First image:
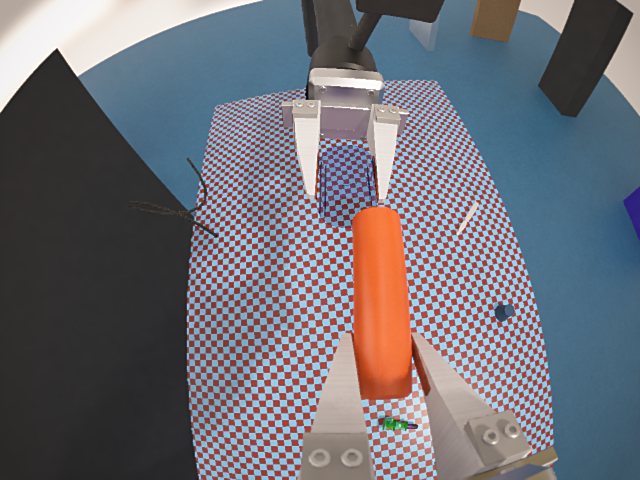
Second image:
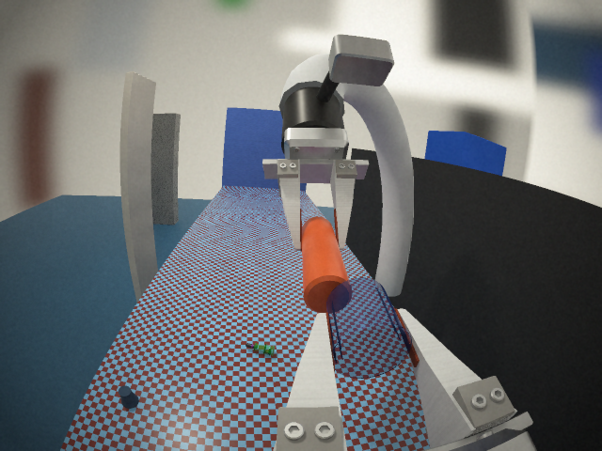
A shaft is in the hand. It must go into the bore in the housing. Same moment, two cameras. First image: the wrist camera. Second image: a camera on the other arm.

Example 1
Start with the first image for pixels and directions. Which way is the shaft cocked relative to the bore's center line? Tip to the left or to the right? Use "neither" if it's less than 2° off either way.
neither

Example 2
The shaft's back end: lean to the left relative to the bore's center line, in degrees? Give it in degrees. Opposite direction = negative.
1

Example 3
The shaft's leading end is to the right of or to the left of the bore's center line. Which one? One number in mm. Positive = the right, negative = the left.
14.8

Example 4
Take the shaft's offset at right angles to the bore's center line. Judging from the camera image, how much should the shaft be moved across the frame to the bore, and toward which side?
14.8 mm toward the left
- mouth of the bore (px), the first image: [348, 213]
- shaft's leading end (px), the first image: [375, 217]
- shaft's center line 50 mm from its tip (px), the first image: [381, 308]
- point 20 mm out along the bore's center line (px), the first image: [349, 245]
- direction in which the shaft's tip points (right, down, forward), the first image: [0.03, -0.88, 0.47]
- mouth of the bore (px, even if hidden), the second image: [356, 302]
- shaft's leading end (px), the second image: [328, 298]
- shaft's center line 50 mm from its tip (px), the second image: [321, 253]
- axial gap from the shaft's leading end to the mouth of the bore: 3.3 mm
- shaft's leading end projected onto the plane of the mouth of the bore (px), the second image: [329, 301]
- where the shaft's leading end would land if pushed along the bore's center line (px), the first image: [375, 212]

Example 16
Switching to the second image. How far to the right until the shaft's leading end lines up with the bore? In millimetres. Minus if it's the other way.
13.9

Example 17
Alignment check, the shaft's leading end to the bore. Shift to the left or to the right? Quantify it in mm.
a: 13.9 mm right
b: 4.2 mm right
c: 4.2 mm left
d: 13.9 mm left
a
